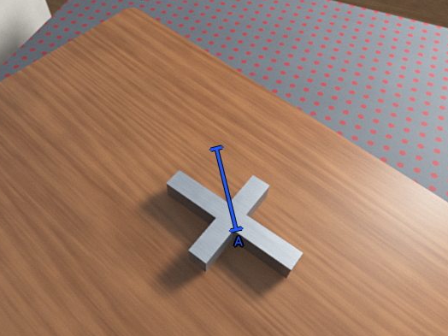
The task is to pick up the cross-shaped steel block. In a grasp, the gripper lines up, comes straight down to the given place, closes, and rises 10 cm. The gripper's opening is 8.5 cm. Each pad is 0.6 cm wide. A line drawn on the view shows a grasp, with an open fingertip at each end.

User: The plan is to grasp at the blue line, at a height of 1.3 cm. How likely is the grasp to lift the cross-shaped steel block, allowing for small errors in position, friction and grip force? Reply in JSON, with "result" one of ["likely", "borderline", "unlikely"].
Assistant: {"result": "unlikely"}
